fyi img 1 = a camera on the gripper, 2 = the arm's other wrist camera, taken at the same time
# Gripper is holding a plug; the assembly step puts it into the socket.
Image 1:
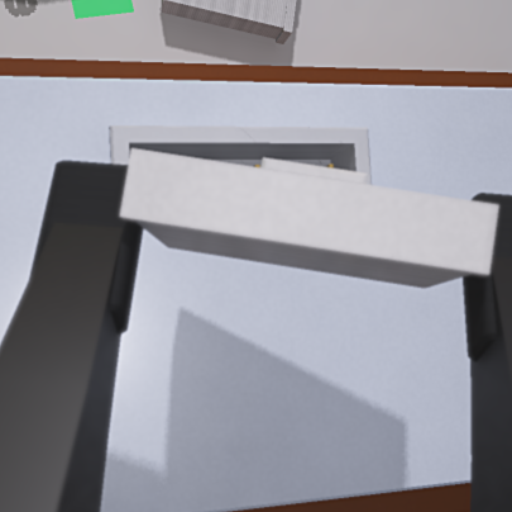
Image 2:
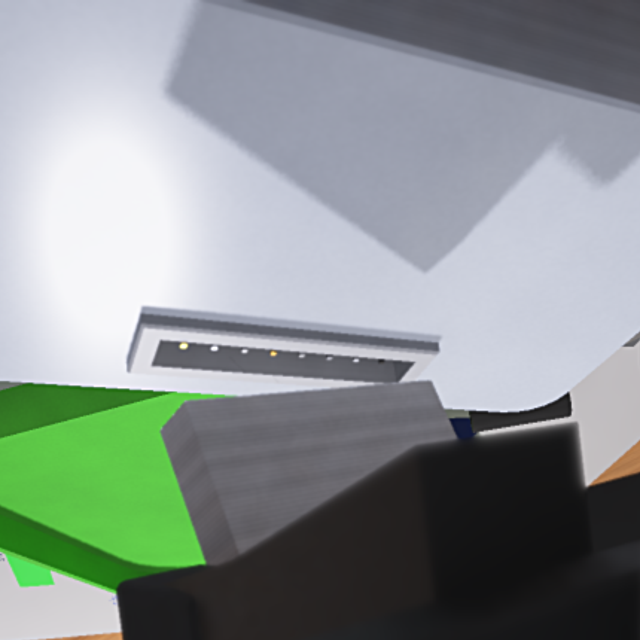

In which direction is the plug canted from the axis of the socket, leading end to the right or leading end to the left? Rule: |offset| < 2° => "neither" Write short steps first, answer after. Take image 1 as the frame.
Leading end at (299, 245)
20 mm back along its center line: (304, 224)
If it were straight, that would be at (349, 224)
The difference has a component of 43.2 px to the left
At about 8.21 px/mm, that's 43.2 / 8.21 = 5.3 mm
Its back end leans asin(5.3 / 20) = 15° that way, so its leading end points to the right
So: right
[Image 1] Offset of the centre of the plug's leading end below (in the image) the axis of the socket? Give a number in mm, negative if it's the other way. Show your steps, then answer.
Leading end at (299, 245), socket at (247, 164)
Gap along the axis ≈ 13.7 mm
Pushed straight in, it lands at (274, 255)
Its miss has a component of 89.3 px toward the bottom of the picture
Scale that way ≈ 6.22 px/mm
Offset = 89.3 / 6.22 = 14.4 mm
So: 14.4
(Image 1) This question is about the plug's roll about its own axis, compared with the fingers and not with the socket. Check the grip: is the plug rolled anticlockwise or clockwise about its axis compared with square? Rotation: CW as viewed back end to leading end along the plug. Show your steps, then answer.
Across its leading end, its midline runs from (172, 225) to (427, 265)
Square in the fingers, that would run from (170, 235) to (428, 254)
So it's rolled about 5° clockwise
So: clockwise
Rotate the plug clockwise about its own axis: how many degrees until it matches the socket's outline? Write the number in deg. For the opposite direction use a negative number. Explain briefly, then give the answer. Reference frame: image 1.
Across its leading end, its midline runs from (172, 225) to (427, 265)
Matched to the socket, that would run from (170, 252) to (428, 237)
So it's rolled about 13° clockwise
So: -13
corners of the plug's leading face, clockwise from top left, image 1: (176, 202), (431, 241), (424, 288), (168, 248)
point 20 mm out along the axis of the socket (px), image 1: (281, 131)
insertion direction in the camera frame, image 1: [-0.24, 0.08, 0.97]
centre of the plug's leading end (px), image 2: (307, 401)
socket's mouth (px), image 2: (288, 364)
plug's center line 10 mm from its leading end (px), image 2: (337, 475)
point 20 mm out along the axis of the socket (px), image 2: (303, 494)
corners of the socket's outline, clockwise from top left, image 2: (160, 339), (416, 361), (397, 384), (150, 366)
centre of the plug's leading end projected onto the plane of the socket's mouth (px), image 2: (296, 305)
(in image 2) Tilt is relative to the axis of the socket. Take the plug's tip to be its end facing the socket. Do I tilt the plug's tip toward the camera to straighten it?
No.
